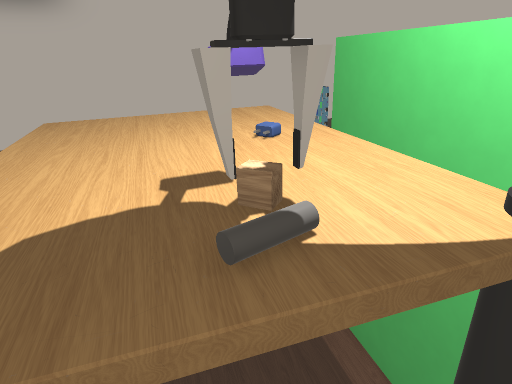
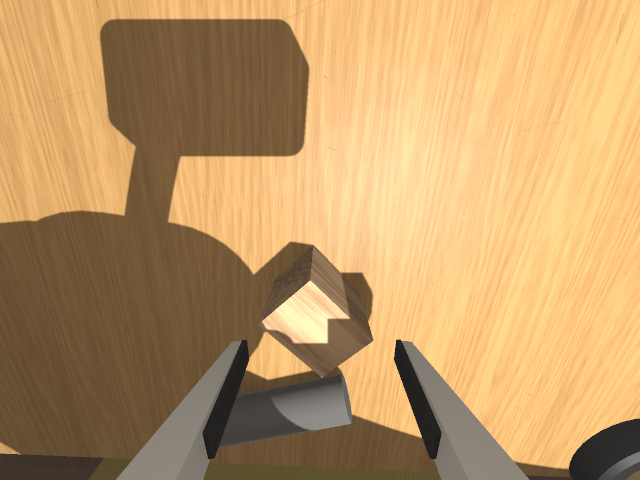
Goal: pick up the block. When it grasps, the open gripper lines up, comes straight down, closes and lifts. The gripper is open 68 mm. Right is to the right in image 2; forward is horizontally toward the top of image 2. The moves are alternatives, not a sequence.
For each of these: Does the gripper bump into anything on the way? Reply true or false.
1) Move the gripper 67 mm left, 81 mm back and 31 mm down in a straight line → true
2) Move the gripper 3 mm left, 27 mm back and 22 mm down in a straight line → false
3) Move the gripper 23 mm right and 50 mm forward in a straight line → true
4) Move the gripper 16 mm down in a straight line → false
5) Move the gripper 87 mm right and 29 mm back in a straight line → true
